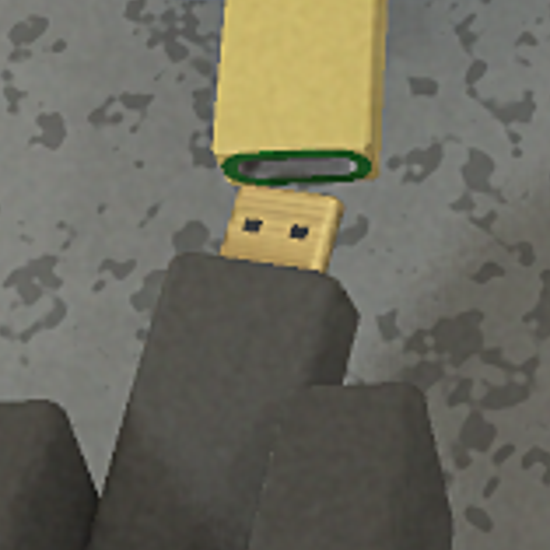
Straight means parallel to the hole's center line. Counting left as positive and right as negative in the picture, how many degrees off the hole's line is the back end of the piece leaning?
12°
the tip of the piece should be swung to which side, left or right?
left
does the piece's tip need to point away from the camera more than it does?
yes
